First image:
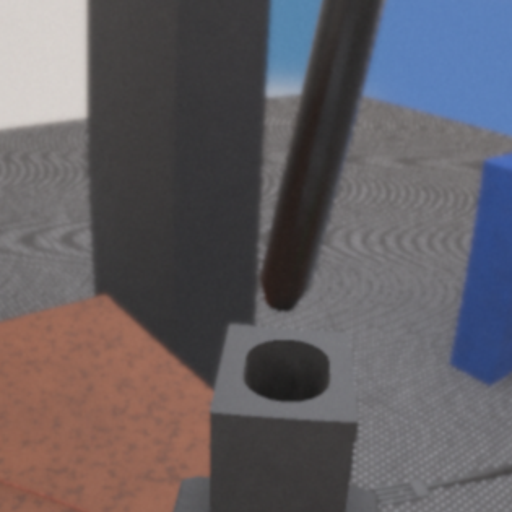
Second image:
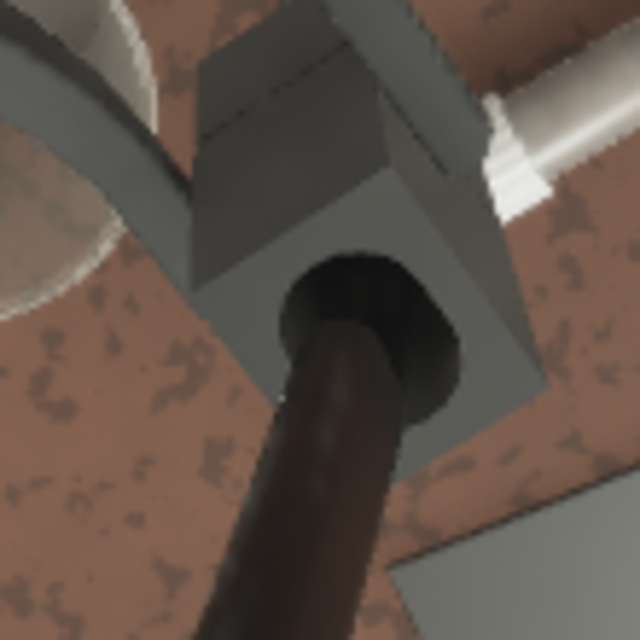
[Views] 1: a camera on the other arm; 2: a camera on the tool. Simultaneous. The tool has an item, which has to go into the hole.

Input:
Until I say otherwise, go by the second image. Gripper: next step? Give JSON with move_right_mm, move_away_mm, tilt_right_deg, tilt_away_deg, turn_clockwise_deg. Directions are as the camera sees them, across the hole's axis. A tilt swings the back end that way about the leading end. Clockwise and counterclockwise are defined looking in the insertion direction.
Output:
{"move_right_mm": 1.0, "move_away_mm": 4.8, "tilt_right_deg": 10, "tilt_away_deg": 0, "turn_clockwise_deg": -11}
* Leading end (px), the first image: (282, 298)
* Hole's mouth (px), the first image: (287, 368)
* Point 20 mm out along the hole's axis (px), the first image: (295, 240)
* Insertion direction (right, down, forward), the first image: [-0.06, 0.95, 0.31]
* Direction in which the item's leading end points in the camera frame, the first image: [-0.21, 0.90, 0.39]
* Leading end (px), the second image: (359, 361)
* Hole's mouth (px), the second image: (371, 343)
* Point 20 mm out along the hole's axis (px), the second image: (386, 453)
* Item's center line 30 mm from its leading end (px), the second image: (299, 560)
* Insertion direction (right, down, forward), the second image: [0.04, -0.26, 0.96]
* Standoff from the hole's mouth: 14 mm
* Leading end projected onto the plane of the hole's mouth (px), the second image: (351, 290)
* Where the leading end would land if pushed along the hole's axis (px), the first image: (276, 386)
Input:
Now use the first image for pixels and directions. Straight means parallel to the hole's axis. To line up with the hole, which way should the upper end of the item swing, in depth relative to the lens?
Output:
Away from the lens
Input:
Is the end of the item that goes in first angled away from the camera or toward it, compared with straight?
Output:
away
